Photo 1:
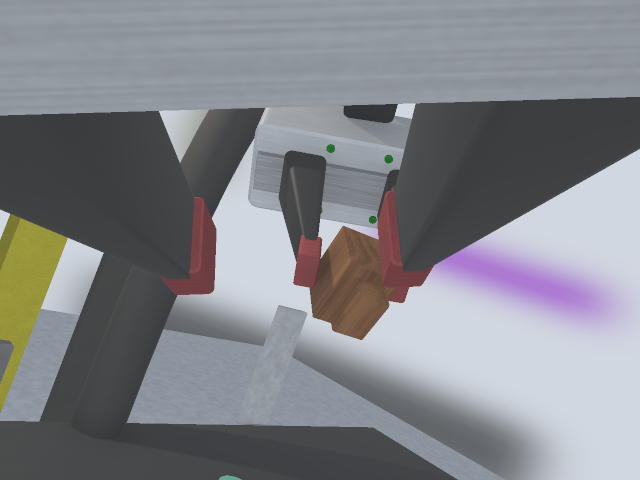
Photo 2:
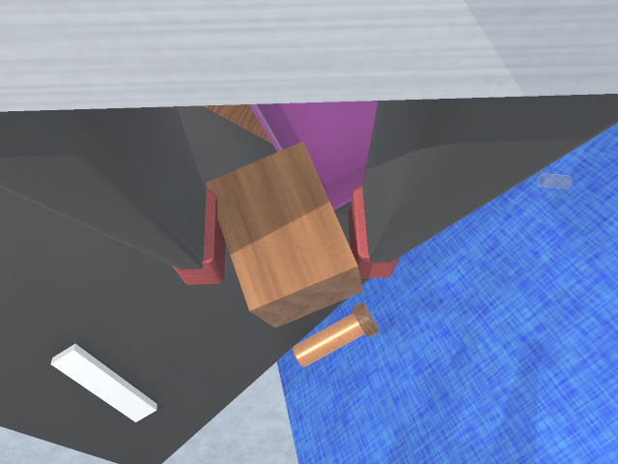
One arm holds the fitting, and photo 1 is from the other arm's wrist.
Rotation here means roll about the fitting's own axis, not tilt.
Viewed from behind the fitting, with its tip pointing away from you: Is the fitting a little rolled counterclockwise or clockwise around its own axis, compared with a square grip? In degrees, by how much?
counterclockwise, 19°
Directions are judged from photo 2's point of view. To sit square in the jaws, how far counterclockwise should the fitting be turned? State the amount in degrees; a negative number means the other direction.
-19
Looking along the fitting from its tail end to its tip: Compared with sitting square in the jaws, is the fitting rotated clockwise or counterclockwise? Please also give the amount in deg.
counterclockwise, 19°
